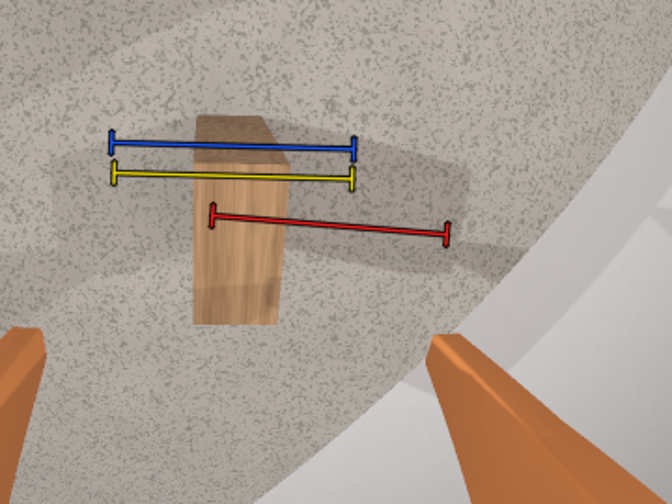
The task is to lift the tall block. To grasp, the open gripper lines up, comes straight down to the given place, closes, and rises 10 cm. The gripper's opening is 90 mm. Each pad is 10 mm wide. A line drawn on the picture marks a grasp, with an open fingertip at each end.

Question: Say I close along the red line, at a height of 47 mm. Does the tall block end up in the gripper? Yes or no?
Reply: No
